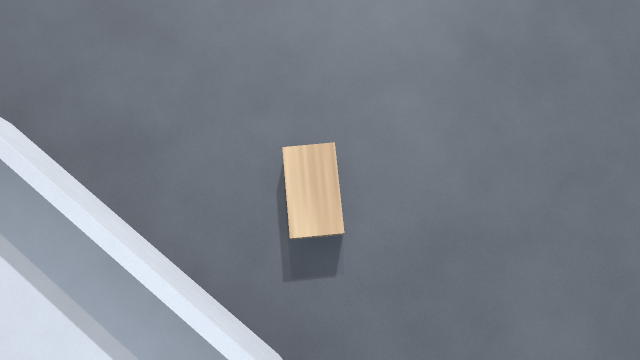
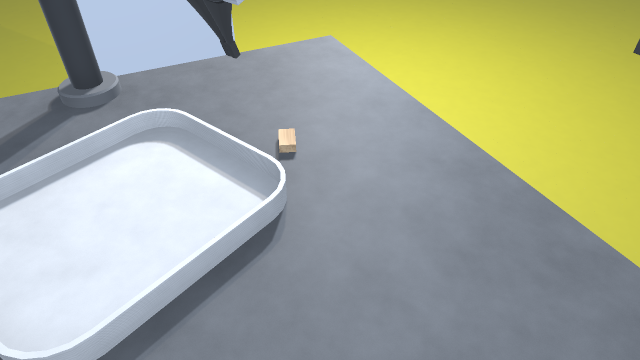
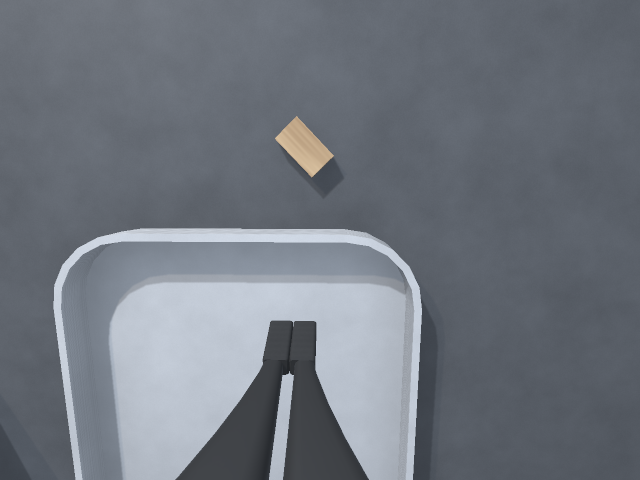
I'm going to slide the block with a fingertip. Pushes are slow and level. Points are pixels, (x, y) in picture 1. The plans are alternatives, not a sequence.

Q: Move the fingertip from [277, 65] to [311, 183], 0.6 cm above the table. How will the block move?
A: It slides along with almost no turn.

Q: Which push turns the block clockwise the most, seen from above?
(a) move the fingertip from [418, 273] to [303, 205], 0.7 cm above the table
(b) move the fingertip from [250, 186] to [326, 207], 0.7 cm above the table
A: (a)
